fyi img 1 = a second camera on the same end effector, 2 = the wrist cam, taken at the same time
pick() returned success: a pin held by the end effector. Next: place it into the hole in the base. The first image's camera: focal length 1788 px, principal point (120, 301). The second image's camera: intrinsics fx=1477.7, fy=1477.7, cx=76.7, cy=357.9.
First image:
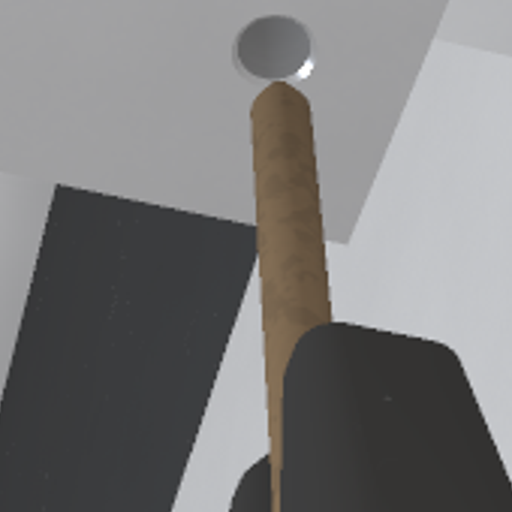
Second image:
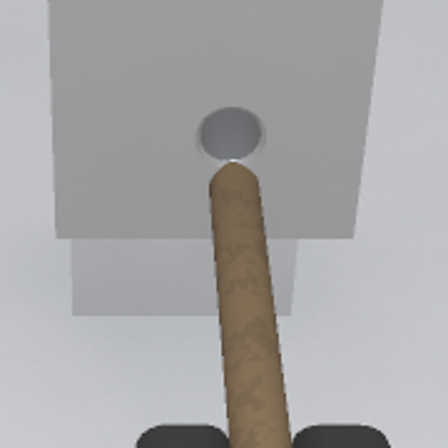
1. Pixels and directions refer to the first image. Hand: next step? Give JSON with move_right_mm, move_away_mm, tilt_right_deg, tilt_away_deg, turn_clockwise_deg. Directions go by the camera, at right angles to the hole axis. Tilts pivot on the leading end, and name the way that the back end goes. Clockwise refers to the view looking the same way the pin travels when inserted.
{"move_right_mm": -0.1, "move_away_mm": -0.2, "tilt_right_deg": 0, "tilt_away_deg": 0, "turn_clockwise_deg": 0}
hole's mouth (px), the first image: (274, 52)
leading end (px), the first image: (279, 91)
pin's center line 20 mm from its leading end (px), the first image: (293, 273)
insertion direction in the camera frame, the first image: [0.02, -0.64, 0.77]
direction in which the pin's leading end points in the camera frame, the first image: [0.02, -0.64, 0.77]
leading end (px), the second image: (232, 170)
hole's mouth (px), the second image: (230, 138)
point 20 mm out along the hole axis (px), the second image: (245, 277)
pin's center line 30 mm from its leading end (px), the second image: (257, 412)
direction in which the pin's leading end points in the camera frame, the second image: [0.02, -0.64, 0.77]
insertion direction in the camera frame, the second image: [0.02, -0.64, 0.77]
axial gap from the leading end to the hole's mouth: 4.9 mm
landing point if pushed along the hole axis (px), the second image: (229, 139)
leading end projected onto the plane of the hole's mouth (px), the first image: (275, 54)
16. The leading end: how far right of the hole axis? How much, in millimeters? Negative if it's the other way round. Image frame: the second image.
-0.2
